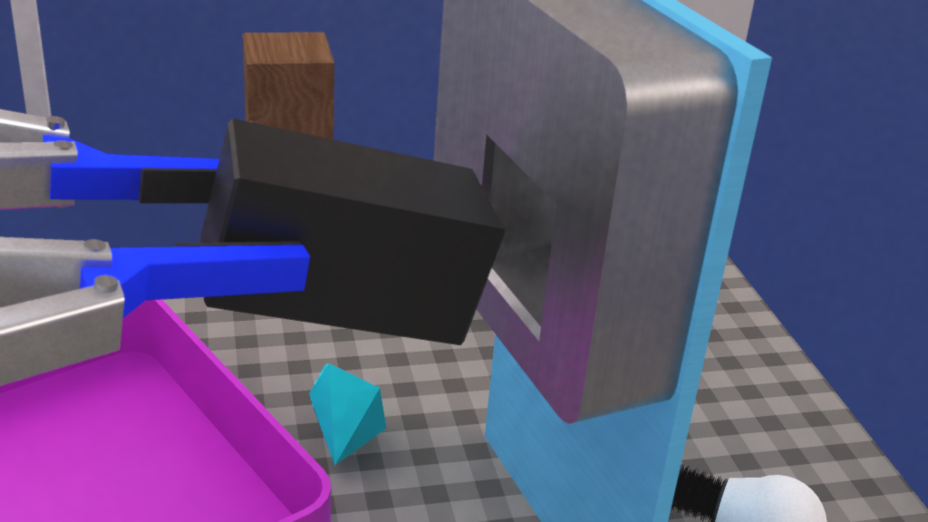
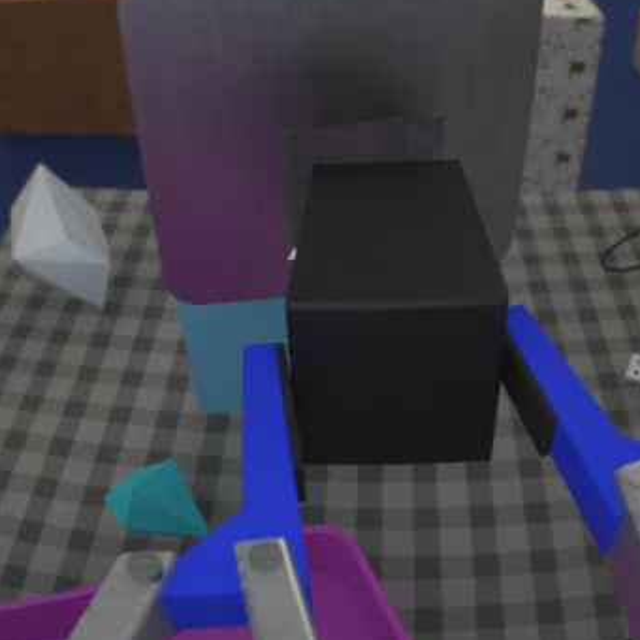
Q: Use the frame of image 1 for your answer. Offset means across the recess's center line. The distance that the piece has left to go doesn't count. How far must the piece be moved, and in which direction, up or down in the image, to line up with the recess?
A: 3.3 mm up
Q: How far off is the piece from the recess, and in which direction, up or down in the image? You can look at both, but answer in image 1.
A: 3.3 mm down
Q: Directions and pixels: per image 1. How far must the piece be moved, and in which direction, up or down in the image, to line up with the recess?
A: 3.3 mm up
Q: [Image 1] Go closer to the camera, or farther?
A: Farther.
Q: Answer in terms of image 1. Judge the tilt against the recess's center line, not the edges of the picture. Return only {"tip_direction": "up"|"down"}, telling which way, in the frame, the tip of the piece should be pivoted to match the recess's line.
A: {"tip_direction": "up"}
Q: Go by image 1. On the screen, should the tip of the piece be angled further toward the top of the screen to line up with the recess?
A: Yes
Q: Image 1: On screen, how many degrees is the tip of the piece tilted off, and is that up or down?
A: 19°, down
